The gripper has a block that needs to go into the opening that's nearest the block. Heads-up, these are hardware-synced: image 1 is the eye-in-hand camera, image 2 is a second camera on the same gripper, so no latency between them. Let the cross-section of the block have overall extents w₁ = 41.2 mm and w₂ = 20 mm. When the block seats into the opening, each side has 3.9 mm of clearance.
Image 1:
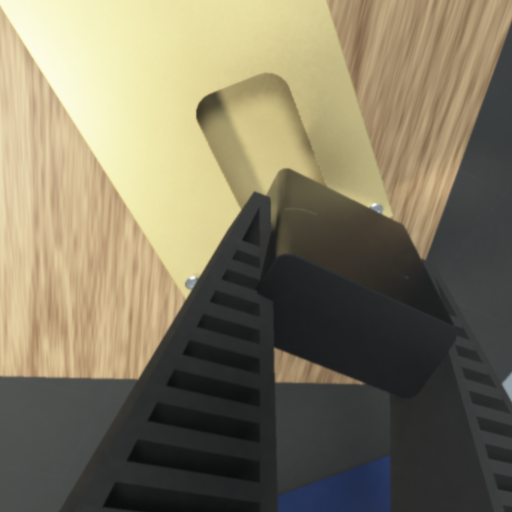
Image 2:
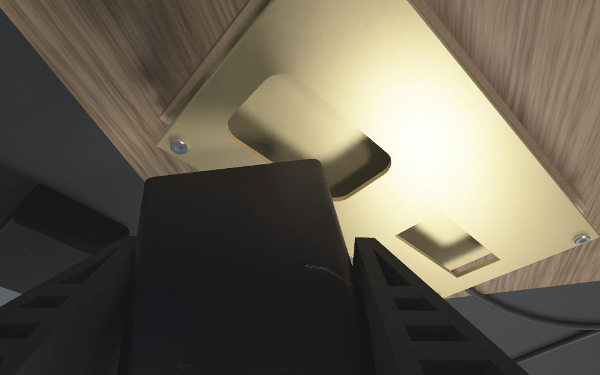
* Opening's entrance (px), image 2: (312, 148)
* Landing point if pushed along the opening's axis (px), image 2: (248, 138)
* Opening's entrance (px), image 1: (267, 160)
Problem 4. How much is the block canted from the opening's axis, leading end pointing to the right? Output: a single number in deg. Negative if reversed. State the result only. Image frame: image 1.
5
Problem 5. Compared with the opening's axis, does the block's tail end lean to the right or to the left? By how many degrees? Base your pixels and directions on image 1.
5° left
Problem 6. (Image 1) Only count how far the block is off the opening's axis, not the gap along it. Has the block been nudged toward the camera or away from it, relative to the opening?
Away from it
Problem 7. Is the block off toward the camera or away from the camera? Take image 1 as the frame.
away from the camera
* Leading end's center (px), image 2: (239, 194)
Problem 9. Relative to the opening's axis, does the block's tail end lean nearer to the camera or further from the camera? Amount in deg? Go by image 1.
9° nearer
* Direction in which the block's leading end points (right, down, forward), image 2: [-0.17, -0.75, 0.64]
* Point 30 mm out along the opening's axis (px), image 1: (280, 206)
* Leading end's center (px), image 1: (331, 226)
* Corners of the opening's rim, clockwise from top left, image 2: (280, 63), (400, 164), (335, 206), (217, 130)
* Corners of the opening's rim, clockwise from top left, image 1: (187, 102), (281, 65), (335, 210), (256, 241)
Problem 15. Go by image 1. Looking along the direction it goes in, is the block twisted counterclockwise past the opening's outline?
Yes.
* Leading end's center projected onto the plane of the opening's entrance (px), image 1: (317, 193)
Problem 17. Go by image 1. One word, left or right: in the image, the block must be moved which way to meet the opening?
left
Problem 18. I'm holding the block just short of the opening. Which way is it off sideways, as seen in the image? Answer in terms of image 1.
Right.
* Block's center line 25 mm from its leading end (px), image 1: (338, 264)
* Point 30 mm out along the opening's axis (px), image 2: (315, 227)
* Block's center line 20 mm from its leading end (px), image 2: (245, 265)
